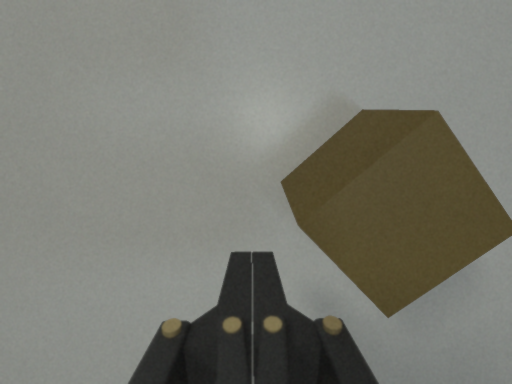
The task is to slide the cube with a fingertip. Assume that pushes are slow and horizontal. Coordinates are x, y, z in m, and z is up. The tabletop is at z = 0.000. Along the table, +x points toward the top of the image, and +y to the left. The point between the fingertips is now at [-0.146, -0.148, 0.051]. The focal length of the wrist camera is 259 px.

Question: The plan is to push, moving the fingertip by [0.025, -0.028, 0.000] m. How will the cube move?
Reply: It slides, and turns clockwise by about 20° (seen from above).
